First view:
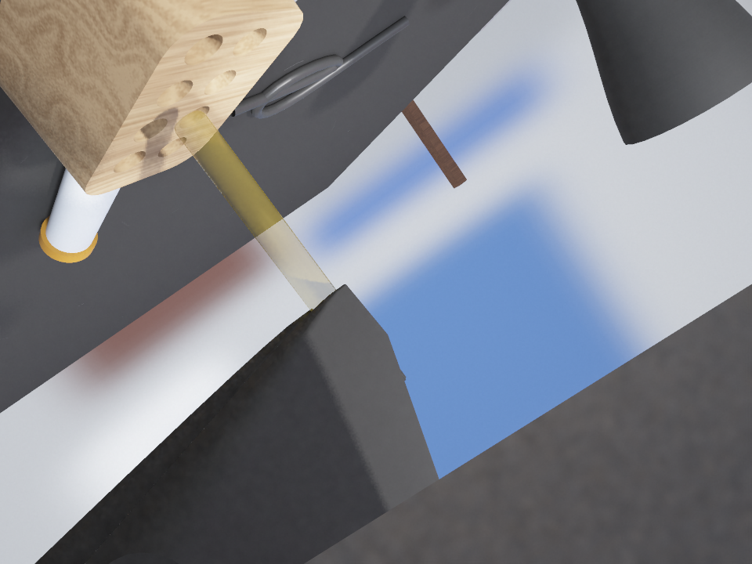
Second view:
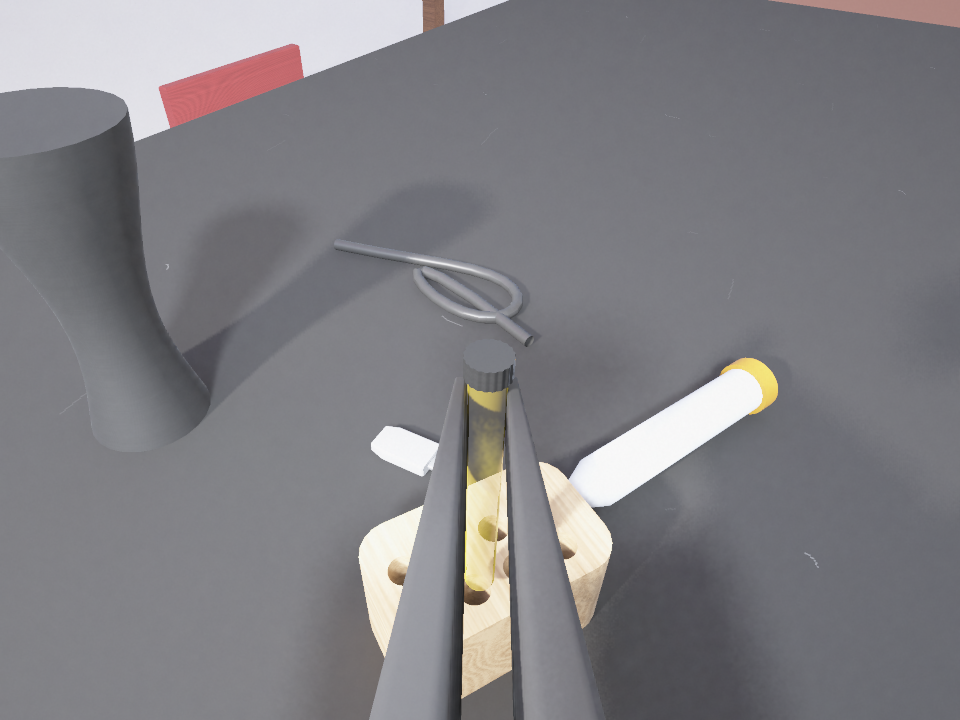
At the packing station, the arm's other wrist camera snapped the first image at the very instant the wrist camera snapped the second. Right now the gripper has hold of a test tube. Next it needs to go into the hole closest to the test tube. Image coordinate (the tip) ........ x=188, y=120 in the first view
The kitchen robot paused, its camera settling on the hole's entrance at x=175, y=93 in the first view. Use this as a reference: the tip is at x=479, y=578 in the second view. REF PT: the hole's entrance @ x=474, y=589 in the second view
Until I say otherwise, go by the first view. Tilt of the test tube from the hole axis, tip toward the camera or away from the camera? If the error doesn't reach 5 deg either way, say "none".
none
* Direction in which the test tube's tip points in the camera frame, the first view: [-0.58, -0.80, -0.14]
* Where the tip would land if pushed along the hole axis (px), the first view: x=170, y=96
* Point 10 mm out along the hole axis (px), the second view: x=475, y=570
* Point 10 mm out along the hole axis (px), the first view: x=202, y=130
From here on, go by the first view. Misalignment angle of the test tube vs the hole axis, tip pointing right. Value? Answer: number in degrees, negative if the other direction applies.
0
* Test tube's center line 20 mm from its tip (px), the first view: x=242, y=192
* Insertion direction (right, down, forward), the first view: [-0.58, -0.80, -0.14]
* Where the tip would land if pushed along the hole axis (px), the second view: x=478, y=590
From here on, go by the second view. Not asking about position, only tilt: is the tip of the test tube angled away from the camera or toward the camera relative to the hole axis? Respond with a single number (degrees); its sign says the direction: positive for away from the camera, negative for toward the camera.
0
